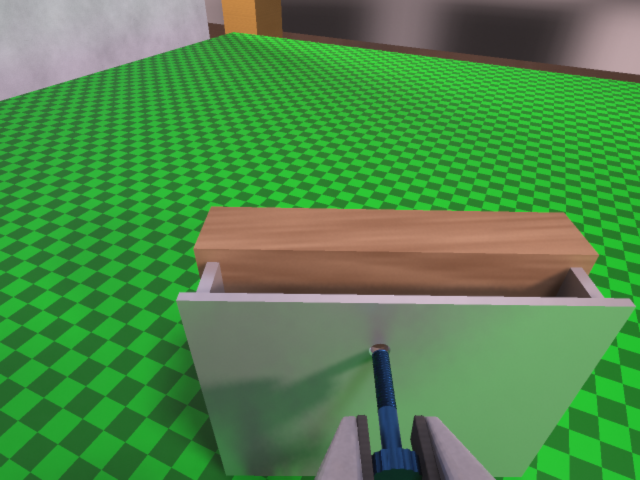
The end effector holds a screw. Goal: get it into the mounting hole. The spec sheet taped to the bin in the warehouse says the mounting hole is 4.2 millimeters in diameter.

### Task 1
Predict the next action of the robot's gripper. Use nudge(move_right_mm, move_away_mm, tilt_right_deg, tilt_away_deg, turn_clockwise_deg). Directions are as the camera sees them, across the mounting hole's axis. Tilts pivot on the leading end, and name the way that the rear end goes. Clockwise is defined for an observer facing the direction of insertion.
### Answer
nudge(0.0, 0.0, 0, 0, 0)
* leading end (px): (380, 354)
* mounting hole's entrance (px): (379, 350)
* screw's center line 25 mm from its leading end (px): (394, 466)
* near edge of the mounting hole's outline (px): (378, 344)
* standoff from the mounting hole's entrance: 1 mm
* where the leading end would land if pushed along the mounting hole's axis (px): (379, 350)
